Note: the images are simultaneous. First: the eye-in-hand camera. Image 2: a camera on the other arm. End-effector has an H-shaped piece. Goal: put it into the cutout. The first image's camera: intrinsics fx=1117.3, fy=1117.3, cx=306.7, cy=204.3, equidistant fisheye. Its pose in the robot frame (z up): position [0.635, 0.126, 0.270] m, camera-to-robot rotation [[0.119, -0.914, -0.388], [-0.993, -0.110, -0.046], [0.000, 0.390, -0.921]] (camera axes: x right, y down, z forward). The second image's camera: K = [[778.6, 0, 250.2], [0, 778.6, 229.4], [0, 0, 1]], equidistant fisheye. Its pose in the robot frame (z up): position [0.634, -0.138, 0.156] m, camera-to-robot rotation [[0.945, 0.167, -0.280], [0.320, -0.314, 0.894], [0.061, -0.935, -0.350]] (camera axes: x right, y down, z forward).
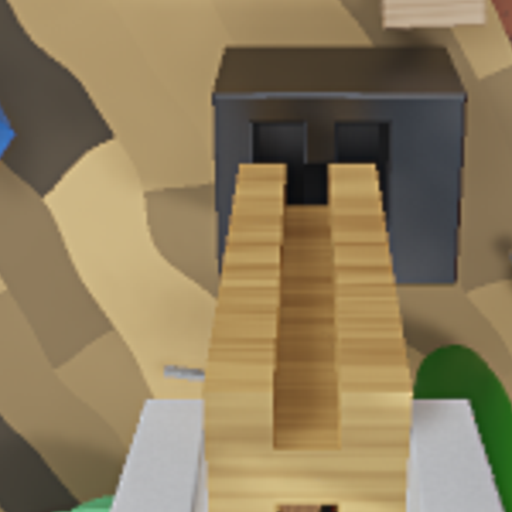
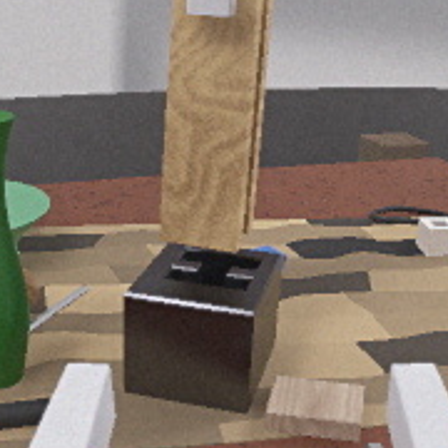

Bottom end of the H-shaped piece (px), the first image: [307, 227]
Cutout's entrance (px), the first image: [320, 188]
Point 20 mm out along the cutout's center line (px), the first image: [321, 225]
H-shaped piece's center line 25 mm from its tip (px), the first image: [307, 277]
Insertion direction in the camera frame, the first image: [0.00, -0.39, 0.92]
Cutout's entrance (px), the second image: [214, 267]
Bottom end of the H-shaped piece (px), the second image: [207, 233]
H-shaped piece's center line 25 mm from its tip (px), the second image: [212, 168]
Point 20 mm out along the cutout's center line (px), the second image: [216, 217]
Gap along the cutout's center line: 12.3 mm
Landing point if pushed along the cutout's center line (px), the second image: [206, 263]
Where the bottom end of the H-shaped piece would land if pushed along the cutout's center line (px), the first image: [307, 204]
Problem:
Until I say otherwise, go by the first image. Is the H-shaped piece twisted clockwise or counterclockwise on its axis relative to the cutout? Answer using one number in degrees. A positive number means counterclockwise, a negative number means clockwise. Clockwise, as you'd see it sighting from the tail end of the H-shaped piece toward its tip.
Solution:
0
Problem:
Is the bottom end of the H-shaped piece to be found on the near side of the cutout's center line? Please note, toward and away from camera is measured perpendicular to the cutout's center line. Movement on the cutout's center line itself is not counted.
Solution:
No
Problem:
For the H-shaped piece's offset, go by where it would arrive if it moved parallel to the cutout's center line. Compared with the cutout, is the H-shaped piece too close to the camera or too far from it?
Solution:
Too far
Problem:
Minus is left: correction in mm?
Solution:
2.9 mm
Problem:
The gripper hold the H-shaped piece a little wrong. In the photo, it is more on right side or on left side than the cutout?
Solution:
Left side
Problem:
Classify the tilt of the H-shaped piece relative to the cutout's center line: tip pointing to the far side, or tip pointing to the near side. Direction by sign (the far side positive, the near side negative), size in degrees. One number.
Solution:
1
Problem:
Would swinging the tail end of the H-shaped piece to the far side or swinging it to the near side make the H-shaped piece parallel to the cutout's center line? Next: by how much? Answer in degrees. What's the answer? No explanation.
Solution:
1 deg to the far side
